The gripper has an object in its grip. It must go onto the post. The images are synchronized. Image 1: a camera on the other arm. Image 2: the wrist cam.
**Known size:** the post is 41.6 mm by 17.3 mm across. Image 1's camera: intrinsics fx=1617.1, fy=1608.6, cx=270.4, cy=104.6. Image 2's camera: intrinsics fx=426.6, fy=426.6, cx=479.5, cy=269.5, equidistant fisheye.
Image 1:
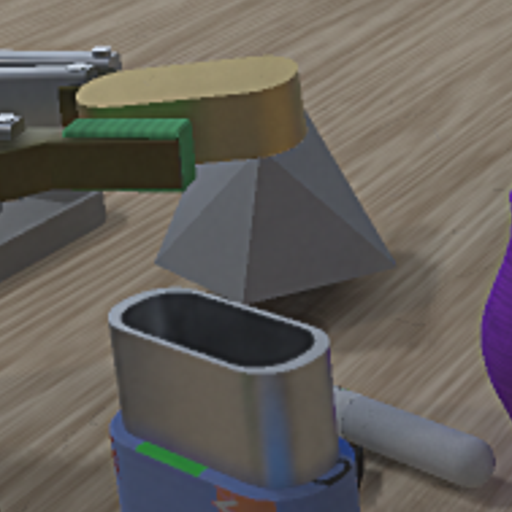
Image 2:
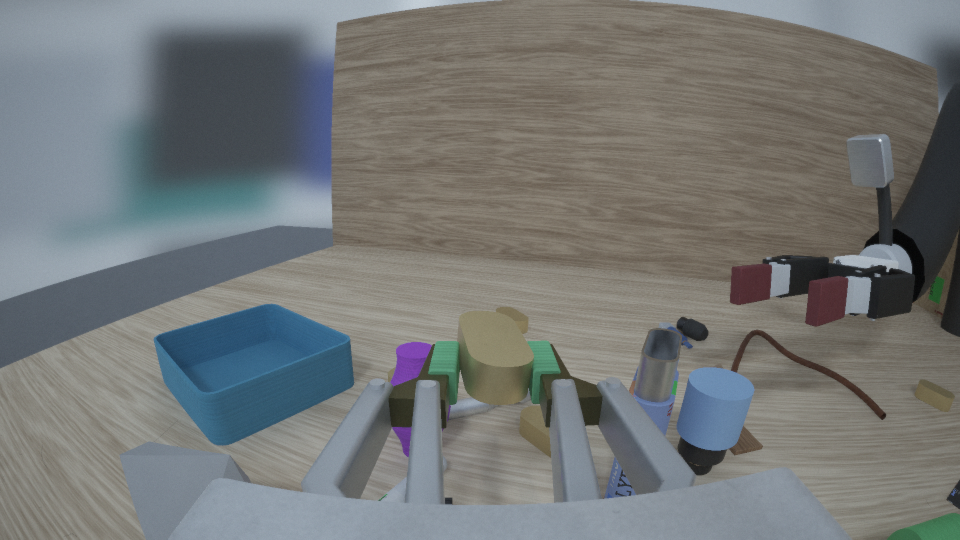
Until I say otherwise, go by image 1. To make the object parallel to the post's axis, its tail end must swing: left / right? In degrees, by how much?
Right, 3°
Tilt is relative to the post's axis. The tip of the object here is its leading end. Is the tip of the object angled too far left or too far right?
Too far right
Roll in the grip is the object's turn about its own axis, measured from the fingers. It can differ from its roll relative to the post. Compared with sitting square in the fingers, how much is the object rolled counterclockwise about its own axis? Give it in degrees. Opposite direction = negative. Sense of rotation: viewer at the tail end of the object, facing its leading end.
9
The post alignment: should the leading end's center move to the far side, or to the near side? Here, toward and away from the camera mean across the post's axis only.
Near side
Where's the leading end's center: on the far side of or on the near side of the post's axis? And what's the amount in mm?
Far side, 85.5 mm
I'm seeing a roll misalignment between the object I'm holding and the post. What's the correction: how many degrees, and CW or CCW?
38° CW
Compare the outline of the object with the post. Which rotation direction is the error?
Counterclockwise
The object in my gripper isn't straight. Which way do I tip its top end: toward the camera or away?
Away from the camera.
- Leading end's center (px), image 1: [197, 144]
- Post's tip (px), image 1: [214, 327]
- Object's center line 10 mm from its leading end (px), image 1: [189, 100]
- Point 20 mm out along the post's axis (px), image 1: [200, 210]
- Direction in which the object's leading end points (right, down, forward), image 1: [0.14, 0.93, 0.35]
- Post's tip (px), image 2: [663, 343]
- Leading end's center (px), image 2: [489, 370]
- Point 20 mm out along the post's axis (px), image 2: [670, 302]
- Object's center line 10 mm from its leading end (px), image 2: [492, 346]
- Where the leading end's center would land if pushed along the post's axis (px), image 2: [489, 374]
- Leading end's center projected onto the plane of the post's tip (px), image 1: [198, 153]
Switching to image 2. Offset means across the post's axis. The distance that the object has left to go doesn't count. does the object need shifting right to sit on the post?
yes
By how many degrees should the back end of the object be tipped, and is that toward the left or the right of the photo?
4°, toward the left.
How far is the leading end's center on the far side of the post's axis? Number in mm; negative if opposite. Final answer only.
-50.2
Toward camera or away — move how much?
50.2 mm away from the camera.
